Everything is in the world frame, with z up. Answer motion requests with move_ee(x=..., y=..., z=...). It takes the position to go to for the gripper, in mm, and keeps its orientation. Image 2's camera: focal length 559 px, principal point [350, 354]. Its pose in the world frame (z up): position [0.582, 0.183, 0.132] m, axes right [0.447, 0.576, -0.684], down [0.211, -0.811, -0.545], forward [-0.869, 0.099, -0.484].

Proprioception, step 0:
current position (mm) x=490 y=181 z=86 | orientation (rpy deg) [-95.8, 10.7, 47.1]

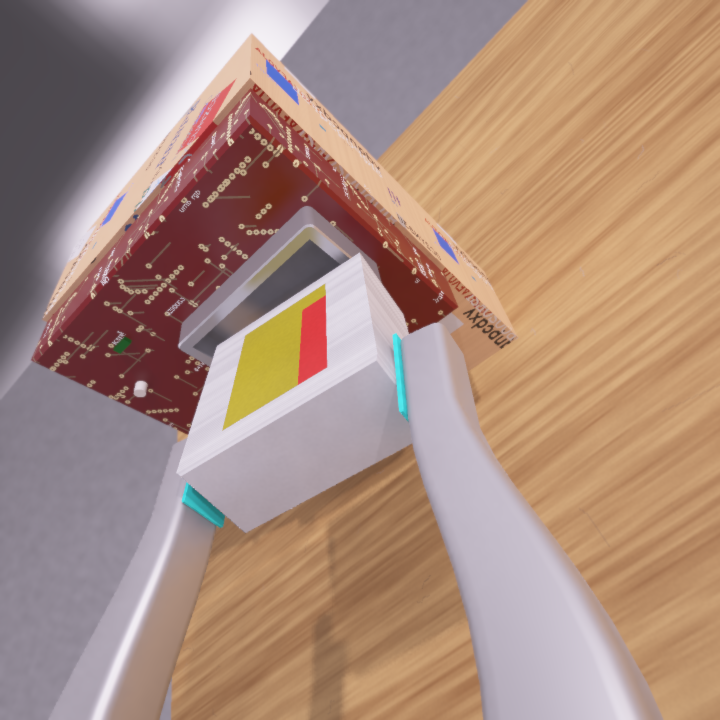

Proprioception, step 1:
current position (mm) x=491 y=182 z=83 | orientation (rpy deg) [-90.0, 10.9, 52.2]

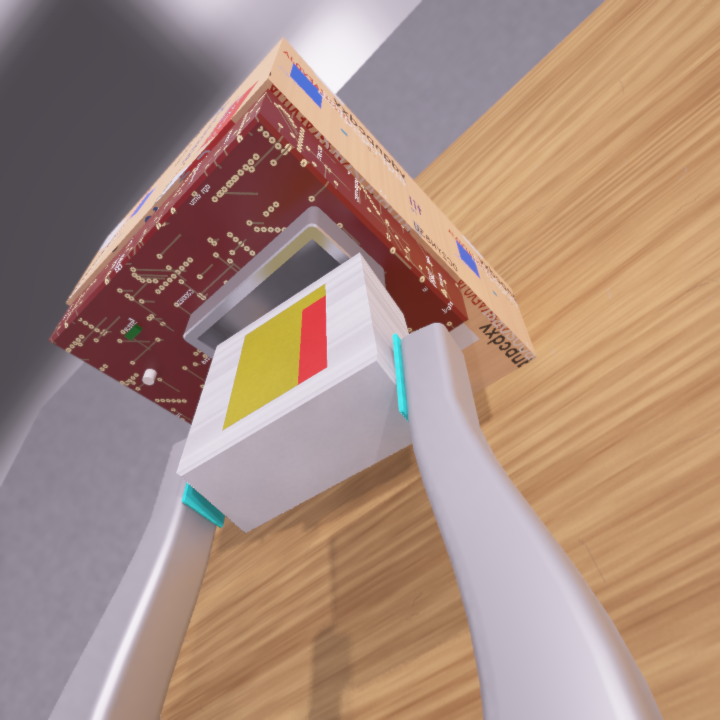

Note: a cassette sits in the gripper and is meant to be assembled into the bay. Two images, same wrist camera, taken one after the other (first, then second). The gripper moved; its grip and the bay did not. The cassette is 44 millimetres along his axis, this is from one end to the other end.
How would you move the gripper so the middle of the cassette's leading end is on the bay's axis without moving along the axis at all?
move_ee(x=488, y=178, z=88)
